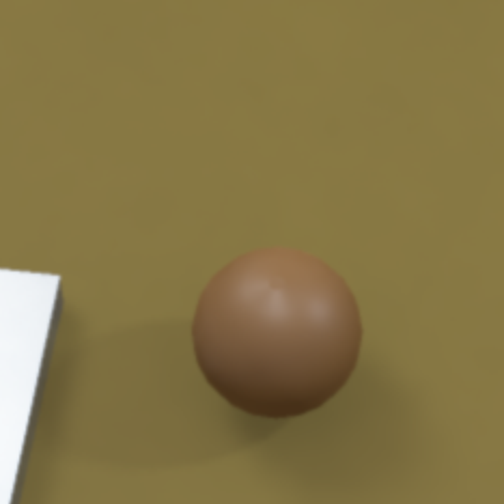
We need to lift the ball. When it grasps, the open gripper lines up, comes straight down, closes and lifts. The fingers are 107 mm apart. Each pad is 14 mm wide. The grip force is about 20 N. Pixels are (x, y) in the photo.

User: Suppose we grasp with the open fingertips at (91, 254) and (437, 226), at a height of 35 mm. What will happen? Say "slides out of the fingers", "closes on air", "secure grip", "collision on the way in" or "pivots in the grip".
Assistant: slides out of the fingers
